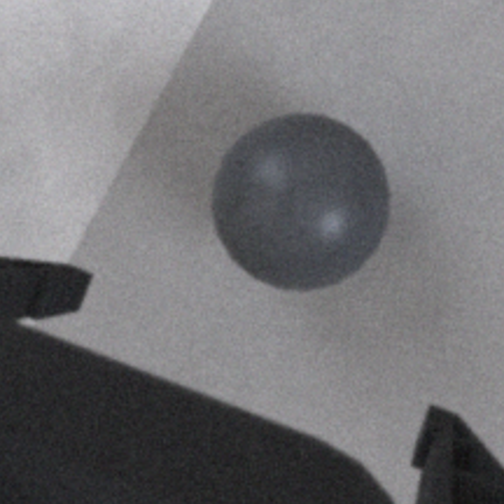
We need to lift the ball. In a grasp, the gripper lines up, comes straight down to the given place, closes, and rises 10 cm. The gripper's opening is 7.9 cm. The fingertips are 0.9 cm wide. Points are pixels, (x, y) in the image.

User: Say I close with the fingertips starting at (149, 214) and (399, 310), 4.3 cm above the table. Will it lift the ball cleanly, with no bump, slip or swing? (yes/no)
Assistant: no
